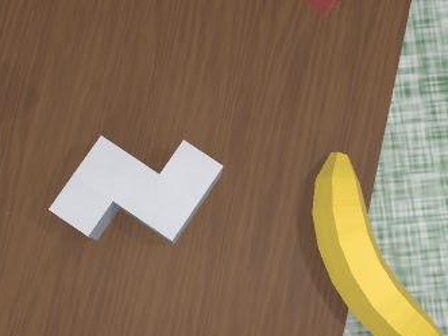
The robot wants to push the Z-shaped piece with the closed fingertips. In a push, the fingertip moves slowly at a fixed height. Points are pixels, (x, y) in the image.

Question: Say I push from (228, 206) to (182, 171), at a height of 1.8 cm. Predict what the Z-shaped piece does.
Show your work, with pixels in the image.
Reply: In the image, it goes mostly left.
The center of mass is at (138, 192).
The push's line passes above the center of mass.
Pushing left, above the center of mass, turns it counterclockwise.
Answer: It slides, and turns counterclockwise by about 20° (seen from above).
